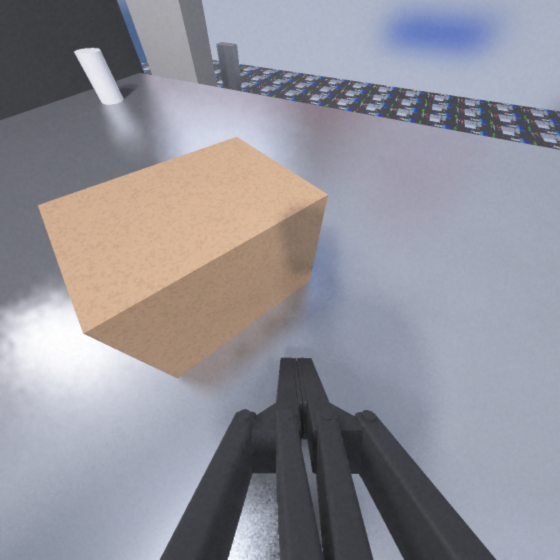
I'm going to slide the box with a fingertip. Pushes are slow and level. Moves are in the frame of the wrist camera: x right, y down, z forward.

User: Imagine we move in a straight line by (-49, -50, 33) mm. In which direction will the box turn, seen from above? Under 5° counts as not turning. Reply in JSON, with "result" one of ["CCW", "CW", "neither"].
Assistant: {"result": "neither"}
